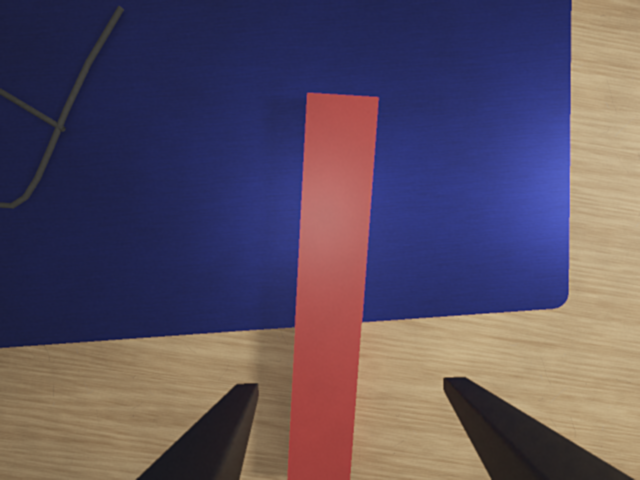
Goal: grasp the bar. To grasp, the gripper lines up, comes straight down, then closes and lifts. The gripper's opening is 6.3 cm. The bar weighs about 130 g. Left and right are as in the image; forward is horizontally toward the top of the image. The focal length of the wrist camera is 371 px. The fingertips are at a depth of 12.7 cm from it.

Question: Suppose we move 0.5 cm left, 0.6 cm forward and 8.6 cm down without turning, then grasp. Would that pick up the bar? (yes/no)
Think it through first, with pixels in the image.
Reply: Open fingertips: (273, 300) and (383, 297)
Their height above the table: 1.8 cm
Way in: clear.
Between the pads: nothing. They close 0.2 cm short of it.
Answer: no
